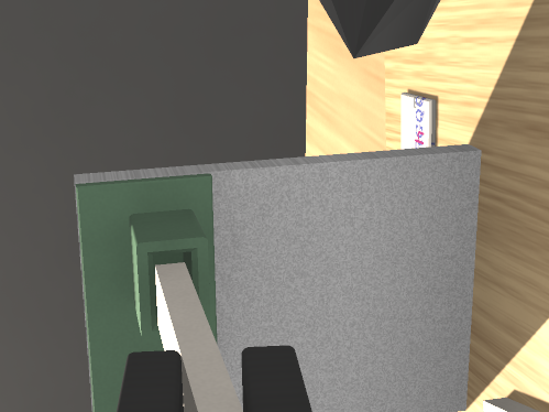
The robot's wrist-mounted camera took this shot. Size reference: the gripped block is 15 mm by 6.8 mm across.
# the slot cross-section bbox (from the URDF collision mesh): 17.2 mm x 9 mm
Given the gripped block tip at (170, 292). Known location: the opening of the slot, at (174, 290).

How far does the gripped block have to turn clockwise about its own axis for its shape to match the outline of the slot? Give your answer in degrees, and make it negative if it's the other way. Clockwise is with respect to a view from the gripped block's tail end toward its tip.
0

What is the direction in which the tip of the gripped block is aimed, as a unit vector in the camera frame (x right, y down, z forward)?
[-0.19, -0.25, 0.95]

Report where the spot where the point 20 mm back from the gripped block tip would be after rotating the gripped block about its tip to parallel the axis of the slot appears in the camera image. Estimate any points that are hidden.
(183, 332)

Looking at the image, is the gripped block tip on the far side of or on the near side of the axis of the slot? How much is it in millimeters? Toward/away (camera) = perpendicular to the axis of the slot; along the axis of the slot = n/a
0.3 mm to the near side

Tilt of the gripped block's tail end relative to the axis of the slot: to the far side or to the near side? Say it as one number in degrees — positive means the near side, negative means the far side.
0

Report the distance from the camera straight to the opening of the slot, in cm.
18.6 cm

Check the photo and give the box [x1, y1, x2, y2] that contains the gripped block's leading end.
[159, 265, 182, 319]

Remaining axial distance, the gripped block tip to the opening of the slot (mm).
1.3 mm

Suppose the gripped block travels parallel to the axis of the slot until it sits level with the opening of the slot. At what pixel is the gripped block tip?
(170, 290)
